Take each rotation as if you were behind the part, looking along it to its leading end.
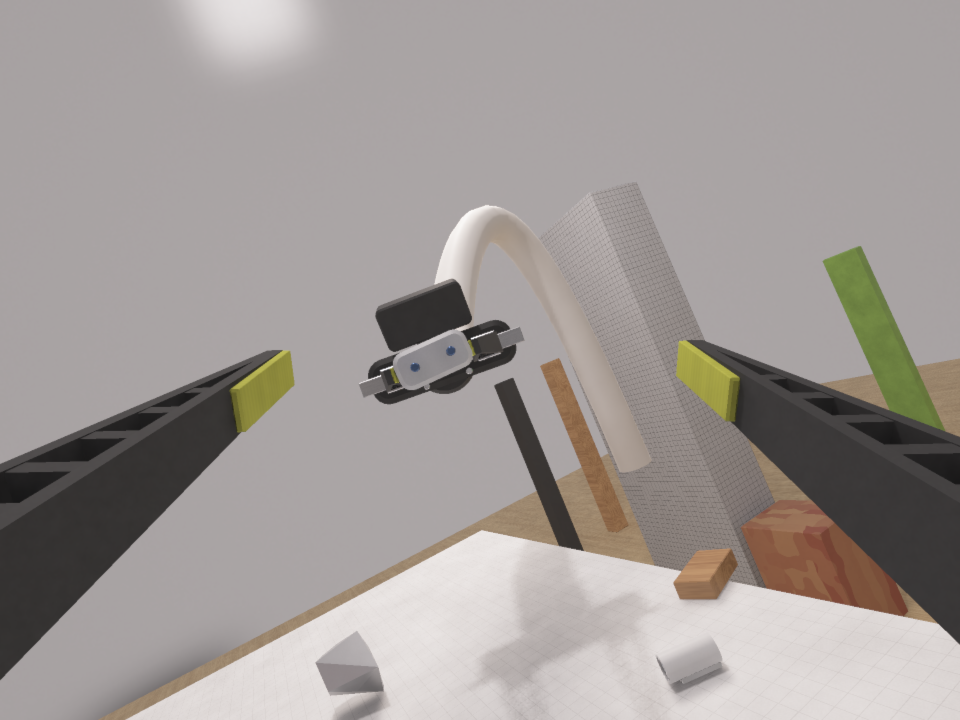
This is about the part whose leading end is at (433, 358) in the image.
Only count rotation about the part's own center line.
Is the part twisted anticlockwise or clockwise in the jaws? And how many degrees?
Clockwise, 5.2 degrees
